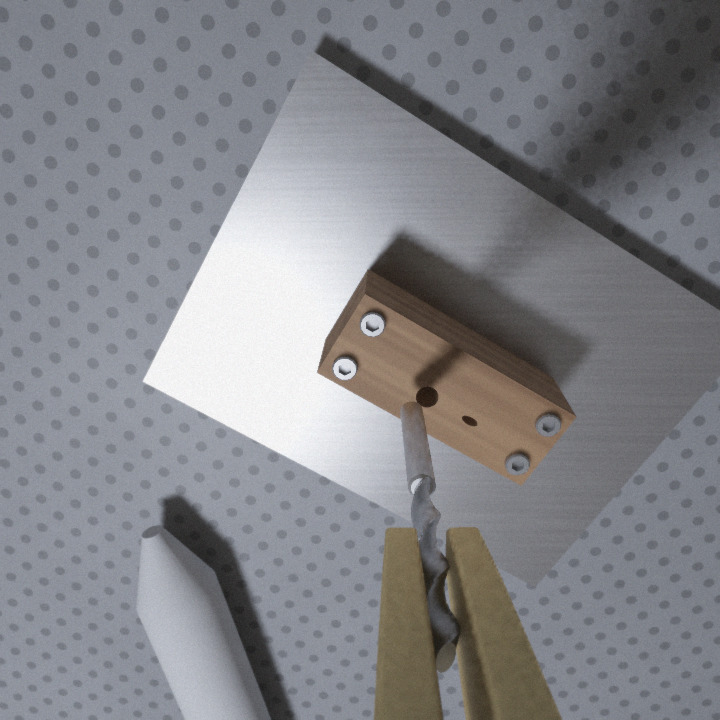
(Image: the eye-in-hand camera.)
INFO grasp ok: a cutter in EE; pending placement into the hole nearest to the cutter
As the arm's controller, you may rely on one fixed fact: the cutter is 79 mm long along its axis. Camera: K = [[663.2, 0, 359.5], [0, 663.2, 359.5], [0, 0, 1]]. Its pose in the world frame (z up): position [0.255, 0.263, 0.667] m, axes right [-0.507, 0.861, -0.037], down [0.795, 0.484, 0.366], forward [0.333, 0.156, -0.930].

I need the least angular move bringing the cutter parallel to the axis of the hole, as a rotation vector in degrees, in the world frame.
[1, 1, 0]
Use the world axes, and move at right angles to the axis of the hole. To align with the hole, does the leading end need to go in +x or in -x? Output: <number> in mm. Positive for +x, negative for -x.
-1.9
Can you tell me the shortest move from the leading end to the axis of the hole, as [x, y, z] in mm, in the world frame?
[-1.9, 4.1, 0.0]
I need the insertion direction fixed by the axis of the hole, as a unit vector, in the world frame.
[0.00, 0.00, -1.00]
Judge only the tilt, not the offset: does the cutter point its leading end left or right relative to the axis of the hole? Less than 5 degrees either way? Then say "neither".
neither
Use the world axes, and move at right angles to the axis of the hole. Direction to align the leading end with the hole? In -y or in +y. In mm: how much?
+y, 4.1 mm
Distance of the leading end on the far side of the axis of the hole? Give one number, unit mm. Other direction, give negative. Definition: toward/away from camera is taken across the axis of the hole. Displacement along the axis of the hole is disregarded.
-1.0
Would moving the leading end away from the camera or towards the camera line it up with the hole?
away
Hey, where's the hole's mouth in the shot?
[427, 397]
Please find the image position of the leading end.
[411, 410]
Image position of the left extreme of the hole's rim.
[415, 398]
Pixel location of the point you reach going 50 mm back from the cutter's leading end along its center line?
[428, 531]
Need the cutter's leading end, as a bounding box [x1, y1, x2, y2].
[402, 402, 420, 418]
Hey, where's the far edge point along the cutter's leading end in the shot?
[412, 418]
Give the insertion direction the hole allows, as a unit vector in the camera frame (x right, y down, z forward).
[0.04, -0.37, 0.93]
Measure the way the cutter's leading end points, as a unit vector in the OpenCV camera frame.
[0.01, -0.36, 0.93]
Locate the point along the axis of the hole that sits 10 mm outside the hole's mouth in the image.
[429, 413]
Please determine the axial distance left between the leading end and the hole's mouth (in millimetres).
9.2 mm
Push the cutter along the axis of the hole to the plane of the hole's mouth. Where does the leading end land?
[410, 395]
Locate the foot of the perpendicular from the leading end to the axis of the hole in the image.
[429, 412]
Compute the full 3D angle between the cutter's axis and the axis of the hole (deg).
1 degree
